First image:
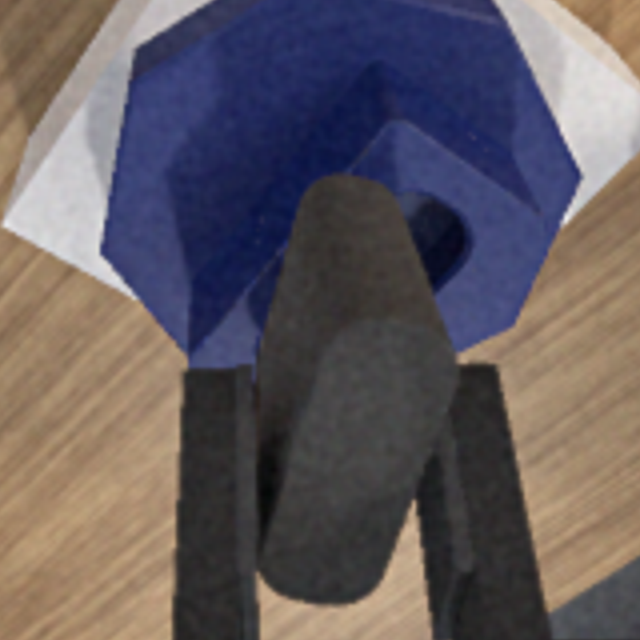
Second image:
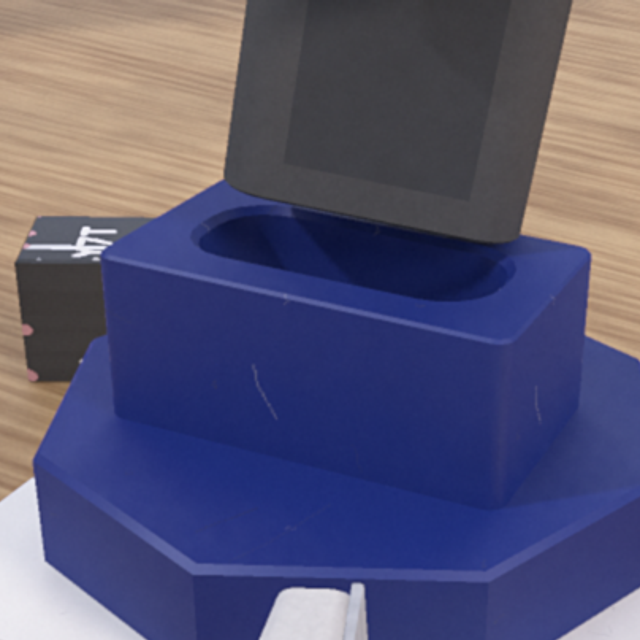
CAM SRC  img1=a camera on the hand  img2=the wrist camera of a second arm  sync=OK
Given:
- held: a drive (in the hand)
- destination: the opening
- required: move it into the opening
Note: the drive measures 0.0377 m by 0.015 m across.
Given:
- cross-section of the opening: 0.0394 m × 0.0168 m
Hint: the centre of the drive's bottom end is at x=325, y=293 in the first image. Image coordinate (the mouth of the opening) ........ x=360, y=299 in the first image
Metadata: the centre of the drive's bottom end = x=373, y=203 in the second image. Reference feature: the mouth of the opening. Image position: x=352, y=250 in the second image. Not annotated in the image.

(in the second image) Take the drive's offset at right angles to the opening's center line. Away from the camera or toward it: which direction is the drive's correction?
Toward the camera.
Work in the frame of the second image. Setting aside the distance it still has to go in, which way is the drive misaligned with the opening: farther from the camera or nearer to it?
Farther
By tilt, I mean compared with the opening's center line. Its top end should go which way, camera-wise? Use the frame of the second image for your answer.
Toward the camera.
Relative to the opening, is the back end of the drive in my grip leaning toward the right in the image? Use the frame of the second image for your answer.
Yes
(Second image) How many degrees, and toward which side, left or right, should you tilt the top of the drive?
9 degrees, left
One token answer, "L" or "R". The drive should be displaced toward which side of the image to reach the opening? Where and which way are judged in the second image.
L
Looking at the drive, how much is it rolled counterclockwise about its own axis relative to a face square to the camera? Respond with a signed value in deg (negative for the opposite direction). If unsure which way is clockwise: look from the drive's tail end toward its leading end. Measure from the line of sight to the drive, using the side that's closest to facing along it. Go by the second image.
0
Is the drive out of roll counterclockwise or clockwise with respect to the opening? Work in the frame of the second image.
counterclockwise
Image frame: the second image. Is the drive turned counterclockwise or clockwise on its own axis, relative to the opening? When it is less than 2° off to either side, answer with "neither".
counterclockwise
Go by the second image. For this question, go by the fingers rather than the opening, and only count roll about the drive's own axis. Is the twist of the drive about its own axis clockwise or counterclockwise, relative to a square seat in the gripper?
clockwise
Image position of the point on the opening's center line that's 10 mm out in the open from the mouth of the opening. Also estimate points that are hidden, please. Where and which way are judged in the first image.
x=368, y=337
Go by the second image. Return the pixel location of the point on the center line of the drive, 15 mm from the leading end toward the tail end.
x=394, y=87
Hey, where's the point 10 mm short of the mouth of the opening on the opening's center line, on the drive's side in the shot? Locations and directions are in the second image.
x=352, y=173
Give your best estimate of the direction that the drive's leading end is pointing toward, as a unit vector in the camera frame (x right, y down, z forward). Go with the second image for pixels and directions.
[-0.22, 0.88, 0.41]
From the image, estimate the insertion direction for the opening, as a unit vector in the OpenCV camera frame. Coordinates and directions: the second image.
[-0.06, 0.87, 0.49]
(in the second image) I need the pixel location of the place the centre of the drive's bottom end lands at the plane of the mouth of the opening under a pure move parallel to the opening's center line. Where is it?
x=373, y=230
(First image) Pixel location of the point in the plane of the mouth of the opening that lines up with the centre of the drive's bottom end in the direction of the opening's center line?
x=323, y=279
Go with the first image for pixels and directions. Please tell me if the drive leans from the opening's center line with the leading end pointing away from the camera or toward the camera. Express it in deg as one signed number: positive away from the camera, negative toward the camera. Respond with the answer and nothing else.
10
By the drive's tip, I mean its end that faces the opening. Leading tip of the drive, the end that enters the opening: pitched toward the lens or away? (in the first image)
Away
